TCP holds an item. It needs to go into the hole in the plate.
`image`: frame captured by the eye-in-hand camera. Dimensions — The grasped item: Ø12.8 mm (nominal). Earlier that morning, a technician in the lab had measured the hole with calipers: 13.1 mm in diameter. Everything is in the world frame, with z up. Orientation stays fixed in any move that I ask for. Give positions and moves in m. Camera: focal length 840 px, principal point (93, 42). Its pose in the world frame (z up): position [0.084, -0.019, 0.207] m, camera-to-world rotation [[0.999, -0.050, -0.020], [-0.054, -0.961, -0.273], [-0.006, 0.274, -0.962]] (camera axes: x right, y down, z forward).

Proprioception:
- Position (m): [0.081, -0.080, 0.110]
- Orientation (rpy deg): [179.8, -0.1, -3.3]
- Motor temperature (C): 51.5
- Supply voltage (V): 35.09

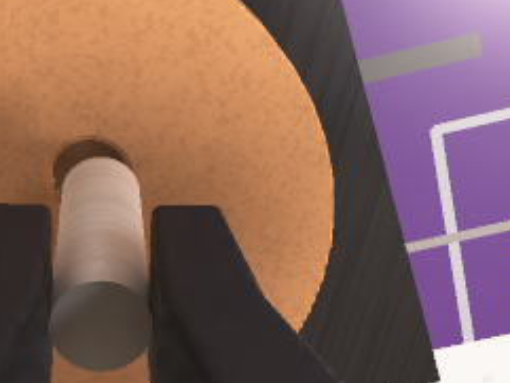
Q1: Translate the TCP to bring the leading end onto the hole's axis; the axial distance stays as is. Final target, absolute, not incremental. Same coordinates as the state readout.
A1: [0.079, -0.081, 0.110]
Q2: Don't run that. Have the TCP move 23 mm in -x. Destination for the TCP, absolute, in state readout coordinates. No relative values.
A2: [0.058, -0.080, 0.110]
